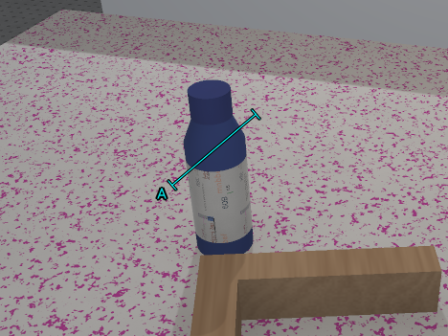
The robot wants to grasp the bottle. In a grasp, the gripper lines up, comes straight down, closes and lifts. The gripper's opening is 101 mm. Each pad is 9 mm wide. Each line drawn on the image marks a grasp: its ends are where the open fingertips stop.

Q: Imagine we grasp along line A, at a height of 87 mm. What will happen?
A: It's held firmly, and lifts cleanly.
